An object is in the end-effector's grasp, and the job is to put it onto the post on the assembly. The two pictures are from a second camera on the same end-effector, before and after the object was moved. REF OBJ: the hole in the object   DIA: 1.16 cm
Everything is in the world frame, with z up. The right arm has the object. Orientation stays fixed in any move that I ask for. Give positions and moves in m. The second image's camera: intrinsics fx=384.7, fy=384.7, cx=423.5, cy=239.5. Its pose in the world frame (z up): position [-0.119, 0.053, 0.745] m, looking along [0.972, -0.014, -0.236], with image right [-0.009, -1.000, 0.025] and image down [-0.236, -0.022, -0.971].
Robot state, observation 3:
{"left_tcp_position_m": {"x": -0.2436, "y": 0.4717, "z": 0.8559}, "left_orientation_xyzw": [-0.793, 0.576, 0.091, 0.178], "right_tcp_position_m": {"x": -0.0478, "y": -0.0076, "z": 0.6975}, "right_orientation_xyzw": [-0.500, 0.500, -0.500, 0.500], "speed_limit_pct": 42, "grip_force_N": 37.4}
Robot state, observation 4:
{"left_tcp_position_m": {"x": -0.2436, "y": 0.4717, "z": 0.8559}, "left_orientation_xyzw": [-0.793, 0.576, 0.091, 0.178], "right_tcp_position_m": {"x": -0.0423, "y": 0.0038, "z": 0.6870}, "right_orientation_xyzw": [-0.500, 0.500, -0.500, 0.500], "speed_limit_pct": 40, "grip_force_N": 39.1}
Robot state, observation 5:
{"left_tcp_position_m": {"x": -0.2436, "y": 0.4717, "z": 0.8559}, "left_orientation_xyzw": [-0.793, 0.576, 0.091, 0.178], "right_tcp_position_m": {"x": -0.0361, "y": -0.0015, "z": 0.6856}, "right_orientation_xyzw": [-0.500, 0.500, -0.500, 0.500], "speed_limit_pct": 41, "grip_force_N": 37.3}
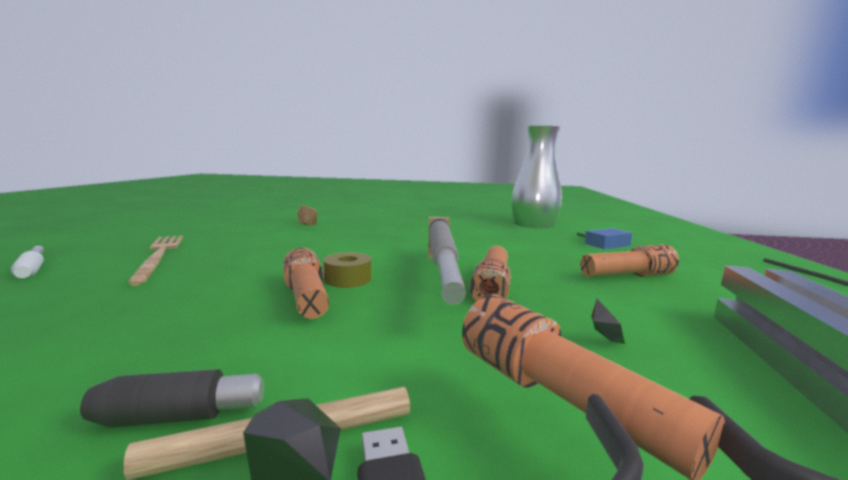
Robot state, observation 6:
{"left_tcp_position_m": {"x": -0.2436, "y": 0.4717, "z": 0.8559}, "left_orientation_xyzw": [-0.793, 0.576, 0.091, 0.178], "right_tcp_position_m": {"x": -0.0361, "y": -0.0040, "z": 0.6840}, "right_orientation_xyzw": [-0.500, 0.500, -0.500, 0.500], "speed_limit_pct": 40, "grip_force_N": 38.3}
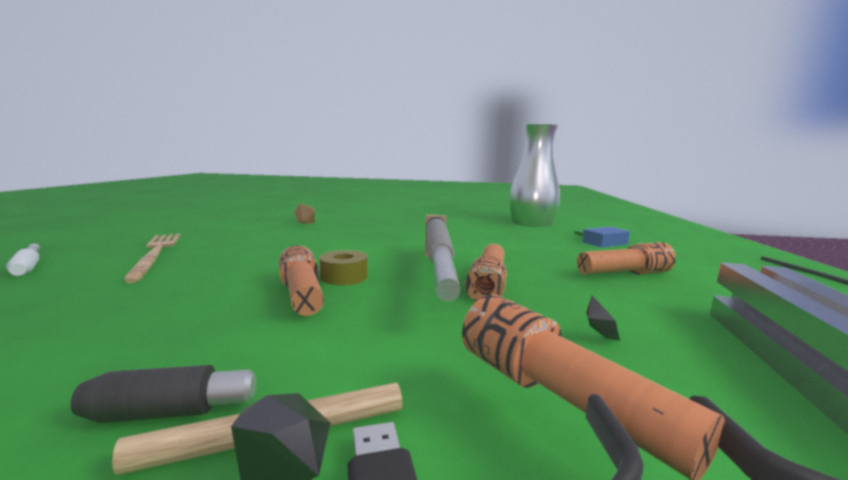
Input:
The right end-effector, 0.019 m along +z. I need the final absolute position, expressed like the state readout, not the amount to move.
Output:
{"x": -0.0361, "y": -0.0040, "z": 0.7030}
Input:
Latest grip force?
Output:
38.3 N
